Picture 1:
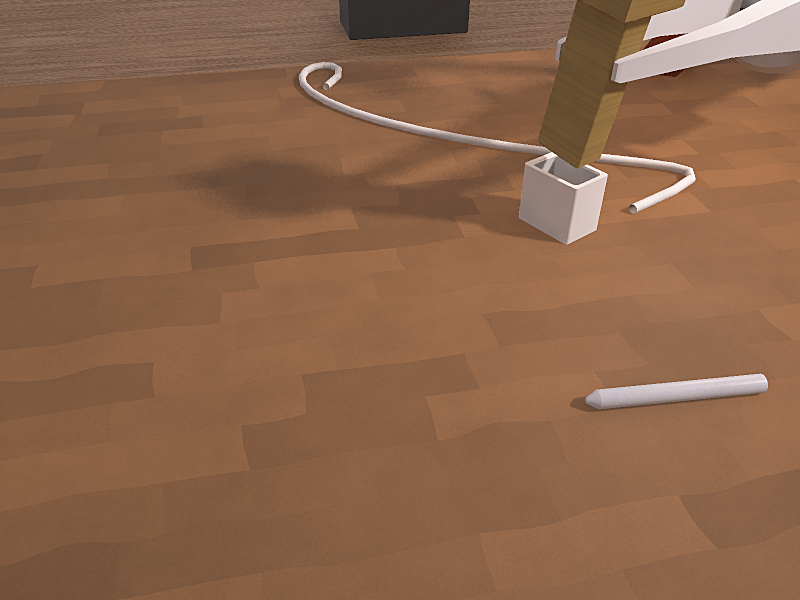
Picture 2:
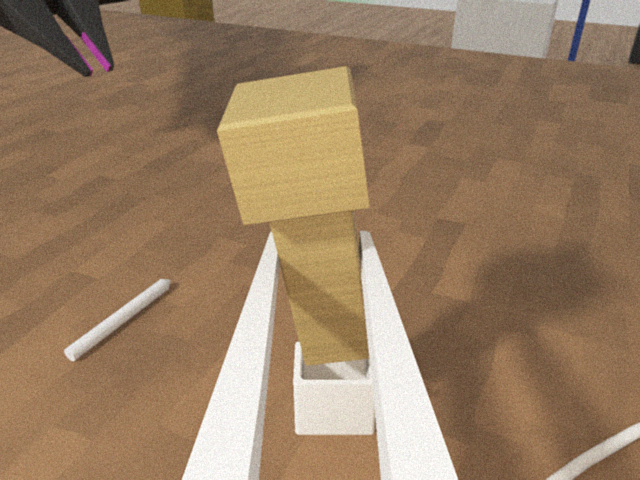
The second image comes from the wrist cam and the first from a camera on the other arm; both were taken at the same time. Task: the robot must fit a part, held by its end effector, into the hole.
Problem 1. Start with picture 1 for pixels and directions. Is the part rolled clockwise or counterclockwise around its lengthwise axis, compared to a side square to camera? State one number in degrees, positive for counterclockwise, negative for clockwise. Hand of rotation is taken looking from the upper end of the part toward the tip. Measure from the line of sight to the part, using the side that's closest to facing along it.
-33

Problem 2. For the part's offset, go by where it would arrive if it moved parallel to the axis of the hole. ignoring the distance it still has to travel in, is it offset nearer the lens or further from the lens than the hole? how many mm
further from the lens, 1 mm

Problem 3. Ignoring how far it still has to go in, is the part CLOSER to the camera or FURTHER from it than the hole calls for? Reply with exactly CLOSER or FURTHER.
FURTHER

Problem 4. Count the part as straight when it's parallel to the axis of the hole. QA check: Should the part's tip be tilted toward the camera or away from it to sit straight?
The tip should be tilted 5° toward the camera.

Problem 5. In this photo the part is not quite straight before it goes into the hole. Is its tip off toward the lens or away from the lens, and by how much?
Away from the lens, 5°

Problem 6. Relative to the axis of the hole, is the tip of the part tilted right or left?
left
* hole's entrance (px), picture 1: x=565, y=169
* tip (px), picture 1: x=567, y=151
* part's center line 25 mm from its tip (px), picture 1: x=586, y=94
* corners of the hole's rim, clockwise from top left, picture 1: x=532, y=163, x=556, y=154, x=600, y=174, x=575, y=185
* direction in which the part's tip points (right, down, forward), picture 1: [-0.10, 0.70, 0.70]
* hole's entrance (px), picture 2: x=335, y=362
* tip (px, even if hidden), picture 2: x=338, y=348
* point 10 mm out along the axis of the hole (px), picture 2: x=335, y=340
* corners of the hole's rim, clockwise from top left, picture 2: x=302, y=346, x=367, y=346, x=370, y=378, x=301, y=378
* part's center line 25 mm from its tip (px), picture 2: x=327, y=290
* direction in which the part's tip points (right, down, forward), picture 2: [0.16, 0.82, 0.54]
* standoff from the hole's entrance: 7 mm
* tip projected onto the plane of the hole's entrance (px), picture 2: x=338, y=363
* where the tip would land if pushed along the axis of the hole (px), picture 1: x=565, y=167
